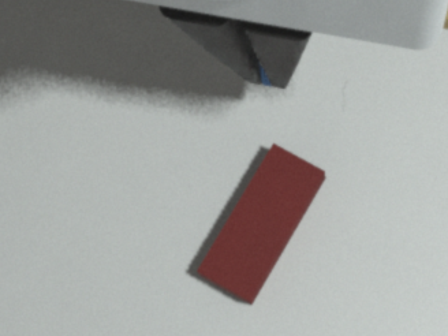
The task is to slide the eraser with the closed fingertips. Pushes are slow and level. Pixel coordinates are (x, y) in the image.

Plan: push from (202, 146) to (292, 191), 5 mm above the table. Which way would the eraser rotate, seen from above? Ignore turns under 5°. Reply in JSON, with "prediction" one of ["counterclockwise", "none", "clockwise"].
{"prediction": "clockwise"}
